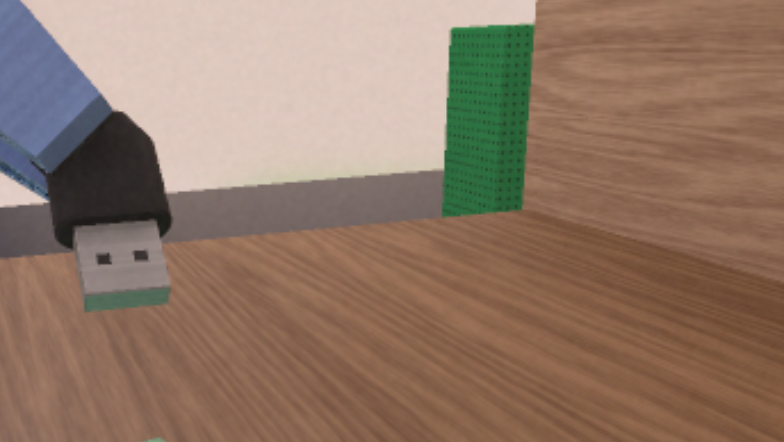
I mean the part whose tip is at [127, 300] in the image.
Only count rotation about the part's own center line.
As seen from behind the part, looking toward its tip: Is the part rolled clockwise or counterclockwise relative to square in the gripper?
counterclockwise
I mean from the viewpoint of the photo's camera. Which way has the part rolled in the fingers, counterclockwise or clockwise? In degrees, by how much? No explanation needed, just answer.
29.0 degrees clockwise
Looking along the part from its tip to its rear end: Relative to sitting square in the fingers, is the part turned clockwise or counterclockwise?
clockwise
